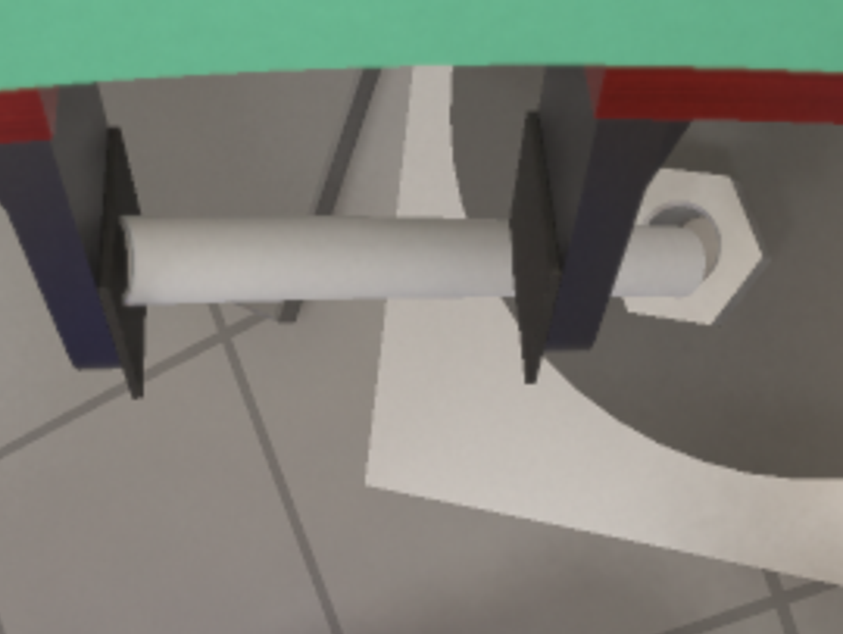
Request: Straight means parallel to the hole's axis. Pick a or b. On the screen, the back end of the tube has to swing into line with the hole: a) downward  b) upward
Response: b

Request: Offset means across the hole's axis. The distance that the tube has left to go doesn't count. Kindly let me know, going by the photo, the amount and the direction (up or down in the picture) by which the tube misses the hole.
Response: Down, 2 mm

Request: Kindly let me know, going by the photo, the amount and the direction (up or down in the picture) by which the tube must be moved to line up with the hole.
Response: Up, 2 mm

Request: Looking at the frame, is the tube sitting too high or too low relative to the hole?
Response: Too low

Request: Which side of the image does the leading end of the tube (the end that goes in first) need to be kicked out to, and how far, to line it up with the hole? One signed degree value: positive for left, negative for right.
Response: 34°

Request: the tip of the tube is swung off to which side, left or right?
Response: right

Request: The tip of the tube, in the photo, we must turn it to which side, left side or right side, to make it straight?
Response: left

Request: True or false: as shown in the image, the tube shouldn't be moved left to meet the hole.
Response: False

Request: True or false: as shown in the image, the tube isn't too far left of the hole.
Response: True

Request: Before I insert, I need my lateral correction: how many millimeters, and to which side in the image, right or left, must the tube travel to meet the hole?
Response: 3 mm, left
